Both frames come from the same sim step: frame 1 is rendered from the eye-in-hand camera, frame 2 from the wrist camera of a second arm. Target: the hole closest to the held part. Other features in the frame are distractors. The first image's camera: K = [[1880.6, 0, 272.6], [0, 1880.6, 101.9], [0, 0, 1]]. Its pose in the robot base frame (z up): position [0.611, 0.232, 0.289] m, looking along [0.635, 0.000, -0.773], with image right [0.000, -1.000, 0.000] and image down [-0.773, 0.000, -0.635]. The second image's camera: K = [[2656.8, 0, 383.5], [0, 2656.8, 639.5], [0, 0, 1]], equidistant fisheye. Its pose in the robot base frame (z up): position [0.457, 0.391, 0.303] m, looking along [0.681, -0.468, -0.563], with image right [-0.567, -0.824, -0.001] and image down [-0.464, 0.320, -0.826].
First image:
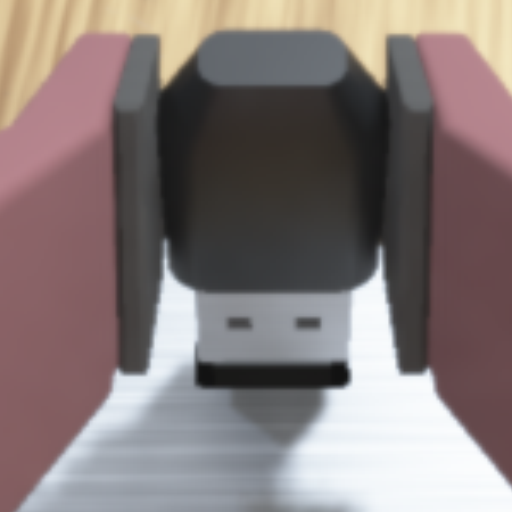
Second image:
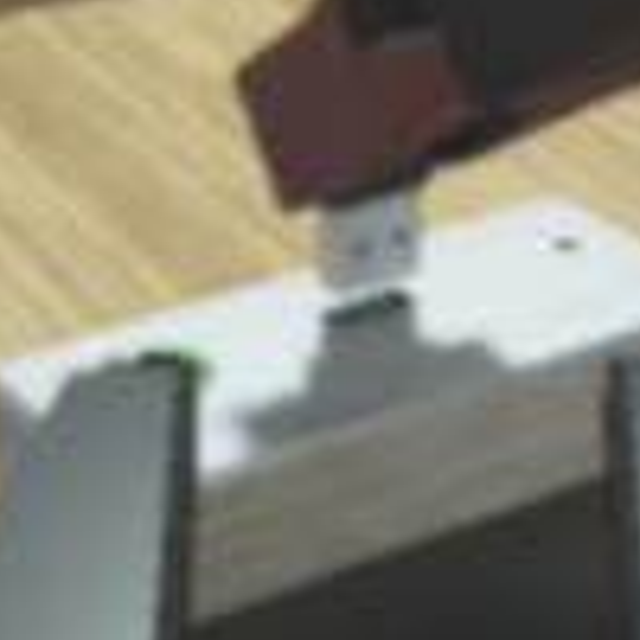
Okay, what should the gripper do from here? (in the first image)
It's lined up and straight, so push it straight in.
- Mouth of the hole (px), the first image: (272, 360)
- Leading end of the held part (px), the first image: (273, 338)
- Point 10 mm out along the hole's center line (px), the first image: (272, 292)
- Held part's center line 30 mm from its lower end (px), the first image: (272, 99)
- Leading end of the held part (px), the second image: (369, 280)
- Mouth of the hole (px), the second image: (369, 306)
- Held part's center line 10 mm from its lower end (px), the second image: (369, 204)
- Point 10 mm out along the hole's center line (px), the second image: (368, 230)
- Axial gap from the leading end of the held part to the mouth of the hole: 3.4 mm
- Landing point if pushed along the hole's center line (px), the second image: (369, 306)
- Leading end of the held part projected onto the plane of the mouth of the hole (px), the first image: (273, 361)
